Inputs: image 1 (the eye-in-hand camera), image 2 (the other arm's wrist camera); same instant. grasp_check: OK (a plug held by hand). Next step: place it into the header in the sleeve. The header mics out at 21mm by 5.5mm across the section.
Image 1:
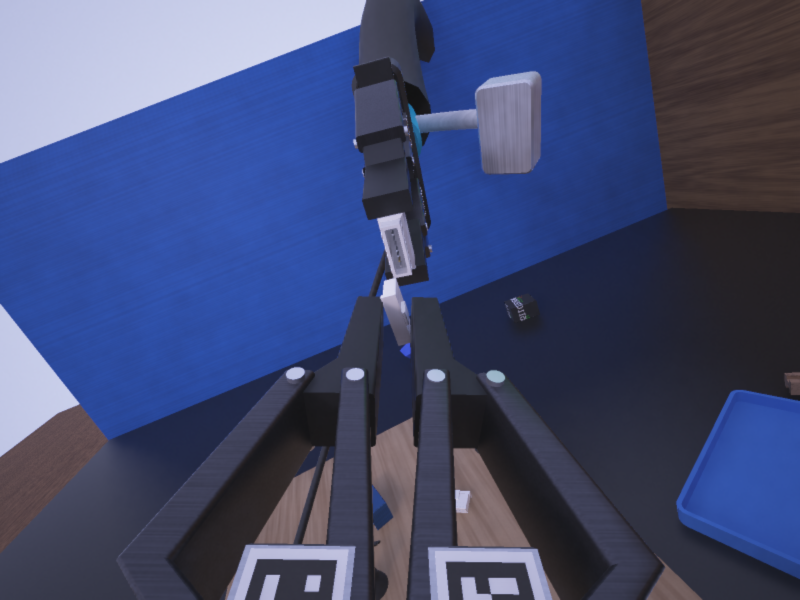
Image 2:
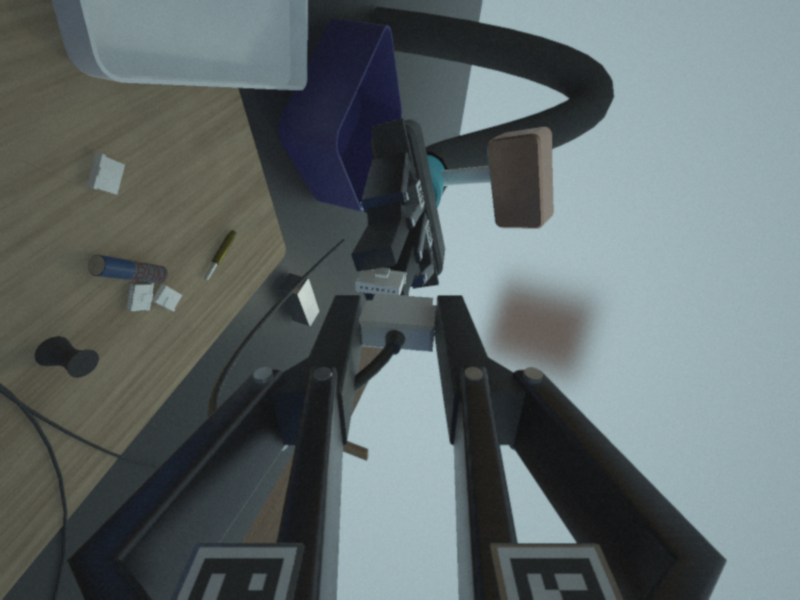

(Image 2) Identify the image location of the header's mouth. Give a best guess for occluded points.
(404, 304)

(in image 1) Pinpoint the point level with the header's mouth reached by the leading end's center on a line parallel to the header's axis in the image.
(398, 282)

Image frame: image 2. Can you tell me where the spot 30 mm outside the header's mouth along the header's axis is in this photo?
(412, 272)

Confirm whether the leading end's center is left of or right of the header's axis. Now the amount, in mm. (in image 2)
Left, 13 mm

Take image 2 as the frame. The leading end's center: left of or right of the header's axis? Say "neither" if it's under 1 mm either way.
Left

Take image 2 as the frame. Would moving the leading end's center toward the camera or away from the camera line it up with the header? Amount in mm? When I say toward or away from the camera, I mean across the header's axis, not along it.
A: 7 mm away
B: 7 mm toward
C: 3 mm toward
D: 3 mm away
B

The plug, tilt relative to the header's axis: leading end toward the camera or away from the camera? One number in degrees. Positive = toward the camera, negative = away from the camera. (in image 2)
-1

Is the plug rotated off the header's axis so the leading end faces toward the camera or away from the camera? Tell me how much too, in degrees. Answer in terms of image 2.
Away, 1 degree

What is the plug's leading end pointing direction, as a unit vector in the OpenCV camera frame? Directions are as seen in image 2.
[-0.15, 0.50, -0.85]

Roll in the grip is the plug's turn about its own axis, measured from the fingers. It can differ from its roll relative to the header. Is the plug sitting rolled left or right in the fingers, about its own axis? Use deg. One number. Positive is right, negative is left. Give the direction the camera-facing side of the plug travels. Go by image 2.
18

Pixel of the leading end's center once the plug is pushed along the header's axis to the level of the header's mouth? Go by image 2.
(370, 307)

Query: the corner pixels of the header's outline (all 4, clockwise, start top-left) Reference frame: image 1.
(384, 230), (397, 227), (408, 272), (396, 275)

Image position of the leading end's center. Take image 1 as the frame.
(397, 300)

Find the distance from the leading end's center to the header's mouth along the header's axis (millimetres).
16 mm

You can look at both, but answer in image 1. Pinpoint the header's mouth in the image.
(396, 252)

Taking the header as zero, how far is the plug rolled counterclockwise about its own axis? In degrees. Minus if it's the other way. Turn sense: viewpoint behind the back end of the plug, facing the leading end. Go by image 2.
4

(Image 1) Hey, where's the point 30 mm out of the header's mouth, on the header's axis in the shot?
(394, 286)

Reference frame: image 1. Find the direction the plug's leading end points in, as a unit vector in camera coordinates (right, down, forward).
[0.01, -0.49, 0.87]

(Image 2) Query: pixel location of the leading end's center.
(377, 289)

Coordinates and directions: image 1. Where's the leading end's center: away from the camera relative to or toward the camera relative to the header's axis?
Away

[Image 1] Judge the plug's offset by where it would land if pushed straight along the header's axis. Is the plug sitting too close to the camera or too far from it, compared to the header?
Too far

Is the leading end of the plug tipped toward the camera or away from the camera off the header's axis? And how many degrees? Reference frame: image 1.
Away, 1 degree

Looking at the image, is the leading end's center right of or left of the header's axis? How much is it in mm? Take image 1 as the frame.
Right, 1 mm

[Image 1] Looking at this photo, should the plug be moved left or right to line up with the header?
It should be moved left.
